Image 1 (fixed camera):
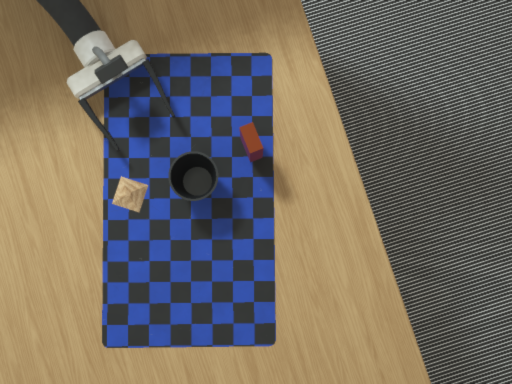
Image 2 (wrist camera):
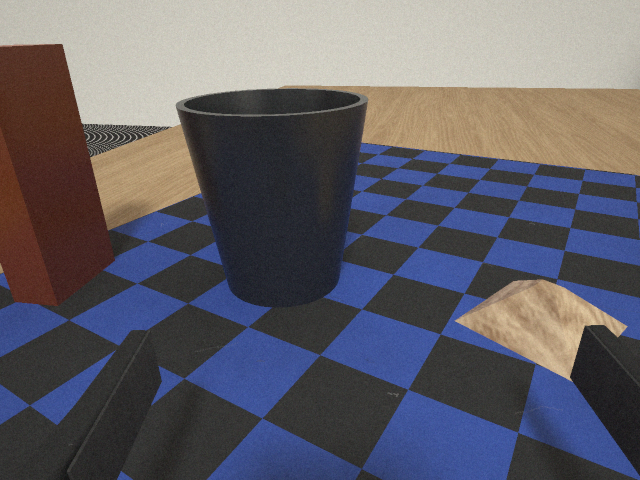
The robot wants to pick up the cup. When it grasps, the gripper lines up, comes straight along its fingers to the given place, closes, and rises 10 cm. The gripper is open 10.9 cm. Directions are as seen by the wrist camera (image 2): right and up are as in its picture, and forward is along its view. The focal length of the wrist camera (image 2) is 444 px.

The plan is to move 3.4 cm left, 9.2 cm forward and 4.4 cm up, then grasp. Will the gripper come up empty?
No.
